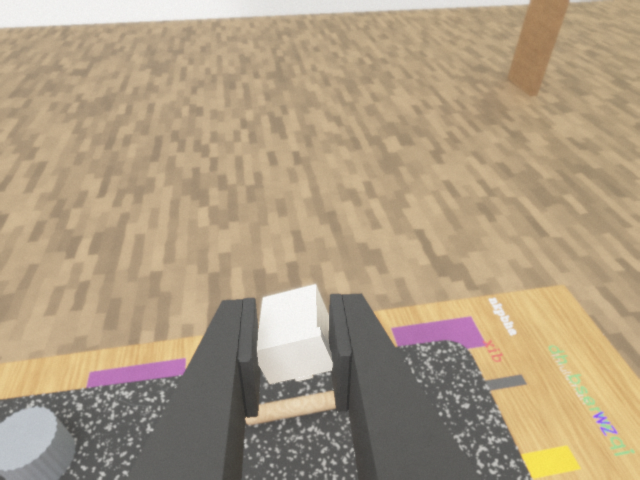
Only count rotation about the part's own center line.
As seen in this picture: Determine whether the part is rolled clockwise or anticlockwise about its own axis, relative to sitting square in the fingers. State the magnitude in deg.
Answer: 18 degrees anticlockwise
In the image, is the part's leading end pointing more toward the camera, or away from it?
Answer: Away
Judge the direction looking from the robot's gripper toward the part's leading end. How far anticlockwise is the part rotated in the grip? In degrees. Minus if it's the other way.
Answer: 18
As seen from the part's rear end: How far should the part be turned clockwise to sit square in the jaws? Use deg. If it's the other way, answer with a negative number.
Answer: 18
